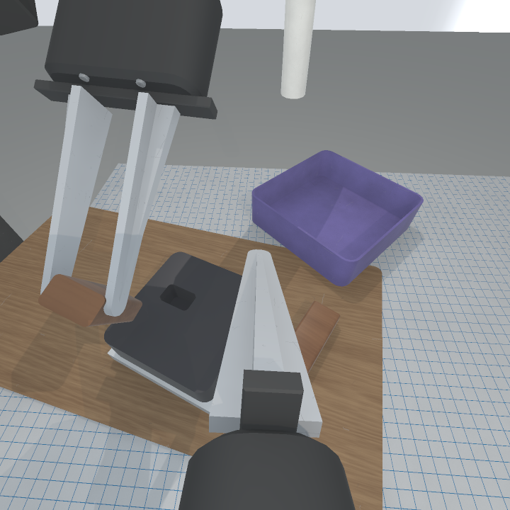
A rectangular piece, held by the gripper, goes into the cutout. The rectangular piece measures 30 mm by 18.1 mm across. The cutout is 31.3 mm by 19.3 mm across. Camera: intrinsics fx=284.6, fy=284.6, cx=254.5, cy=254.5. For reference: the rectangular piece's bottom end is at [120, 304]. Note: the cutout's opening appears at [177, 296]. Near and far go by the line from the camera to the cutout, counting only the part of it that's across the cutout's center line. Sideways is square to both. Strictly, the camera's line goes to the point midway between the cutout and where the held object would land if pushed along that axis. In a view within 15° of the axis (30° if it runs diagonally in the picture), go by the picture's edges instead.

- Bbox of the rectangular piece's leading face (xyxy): [97, 285, 143, 323]
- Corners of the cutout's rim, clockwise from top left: [170, 283], [197, 295], [185, 311], [157, 298]
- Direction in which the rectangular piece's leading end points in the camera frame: [-0.13, 0.19, 0.97]
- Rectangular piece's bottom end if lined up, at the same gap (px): [170, 278]
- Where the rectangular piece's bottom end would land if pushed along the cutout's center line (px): [133, 320]
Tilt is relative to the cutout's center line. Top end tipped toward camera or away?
toward
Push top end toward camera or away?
away
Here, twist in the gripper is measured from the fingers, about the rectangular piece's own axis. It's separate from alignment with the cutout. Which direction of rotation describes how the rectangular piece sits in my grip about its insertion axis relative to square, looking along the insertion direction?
Clockwise
